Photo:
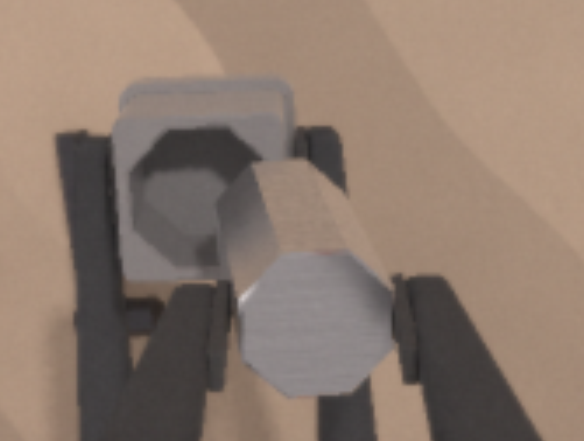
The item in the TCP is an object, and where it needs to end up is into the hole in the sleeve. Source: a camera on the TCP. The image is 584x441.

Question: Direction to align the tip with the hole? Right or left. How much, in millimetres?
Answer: 11.1 mm left
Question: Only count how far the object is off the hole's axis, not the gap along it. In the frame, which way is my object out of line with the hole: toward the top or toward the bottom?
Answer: bottom
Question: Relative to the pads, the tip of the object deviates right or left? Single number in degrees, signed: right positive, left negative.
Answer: -7
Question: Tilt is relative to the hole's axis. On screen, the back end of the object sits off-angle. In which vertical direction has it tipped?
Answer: Down
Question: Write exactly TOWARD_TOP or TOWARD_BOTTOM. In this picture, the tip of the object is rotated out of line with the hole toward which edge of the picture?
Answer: TOWARD_TOP
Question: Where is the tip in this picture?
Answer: [280, 222]
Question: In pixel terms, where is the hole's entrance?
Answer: [201, 199]
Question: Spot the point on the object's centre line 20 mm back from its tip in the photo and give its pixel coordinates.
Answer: [299, 274]
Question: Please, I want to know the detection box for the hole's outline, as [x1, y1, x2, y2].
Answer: [129, 128, 273, 268]
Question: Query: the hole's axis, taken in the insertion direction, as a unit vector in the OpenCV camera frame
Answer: [0.03, -0.29, 0.96]
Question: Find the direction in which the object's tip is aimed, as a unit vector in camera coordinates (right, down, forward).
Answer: [-0.10, -0.35, 0.93]
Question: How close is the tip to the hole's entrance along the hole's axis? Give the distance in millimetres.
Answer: Hard to tell when looking along the axis: probably 1 to 22 mm. A side view would help.
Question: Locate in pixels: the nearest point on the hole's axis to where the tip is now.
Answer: [197, 214]
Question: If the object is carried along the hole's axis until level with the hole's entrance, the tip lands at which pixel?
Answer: [280, 206]
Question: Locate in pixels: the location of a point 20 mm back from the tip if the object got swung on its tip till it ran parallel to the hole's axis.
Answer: [278, 264]
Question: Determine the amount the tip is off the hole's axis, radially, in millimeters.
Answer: 11.1
